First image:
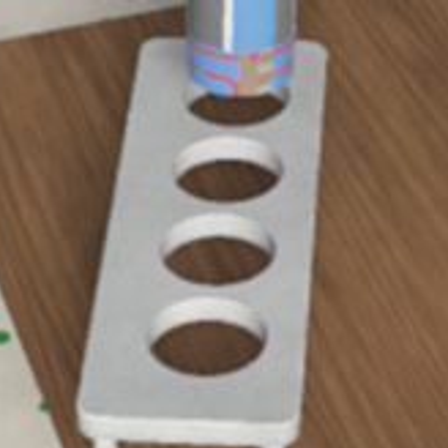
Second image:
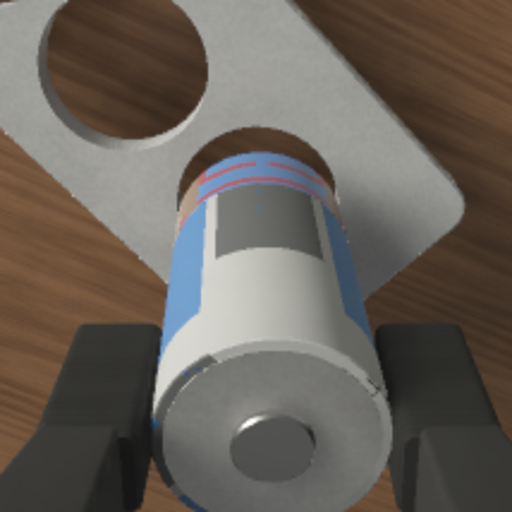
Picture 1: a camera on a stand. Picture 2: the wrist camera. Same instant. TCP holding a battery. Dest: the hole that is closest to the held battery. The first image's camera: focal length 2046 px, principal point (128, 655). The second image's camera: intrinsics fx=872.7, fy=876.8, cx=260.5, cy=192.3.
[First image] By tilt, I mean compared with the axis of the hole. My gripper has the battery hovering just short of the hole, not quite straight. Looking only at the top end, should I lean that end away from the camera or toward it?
Toward the camera.
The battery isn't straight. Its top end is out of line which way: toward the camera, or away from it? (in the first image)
away
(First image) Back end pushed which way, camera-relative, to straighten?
Toward the camera.
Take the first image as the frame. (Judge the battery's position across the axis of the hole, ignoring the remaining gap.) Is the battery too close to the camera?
No.
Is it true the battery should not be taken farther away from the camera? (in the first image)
Yes
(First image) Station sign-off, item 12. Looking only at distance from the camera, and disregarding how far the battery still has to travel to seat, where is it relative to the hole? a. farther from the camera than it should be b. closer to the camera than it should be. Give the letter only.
a
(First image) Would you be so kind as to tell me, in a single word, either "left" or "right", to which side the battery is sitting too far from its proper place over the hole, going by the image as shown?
right
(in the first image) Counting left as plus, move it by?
1 mm
